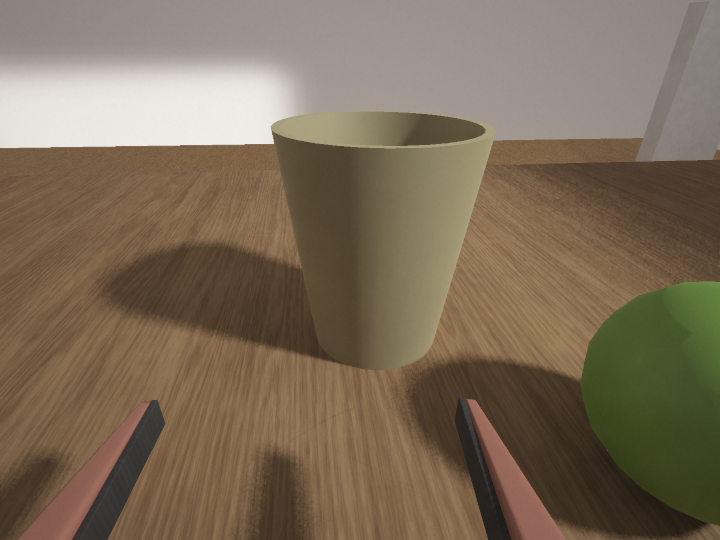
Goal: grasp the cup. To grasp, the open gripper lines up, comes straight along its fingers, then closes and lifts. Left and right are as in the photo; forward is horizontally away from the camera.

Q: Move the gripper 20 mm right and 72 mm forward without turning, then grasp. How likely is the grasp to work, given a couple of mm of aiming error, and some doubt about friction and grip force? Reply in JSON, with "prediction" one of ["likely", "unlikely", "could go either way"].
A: {"prediction": "unlikely"}

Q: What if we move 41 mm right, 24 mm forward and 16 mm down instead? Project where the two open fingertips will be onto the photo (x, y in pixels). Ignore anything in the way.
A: (337, 387) and (561, 385)
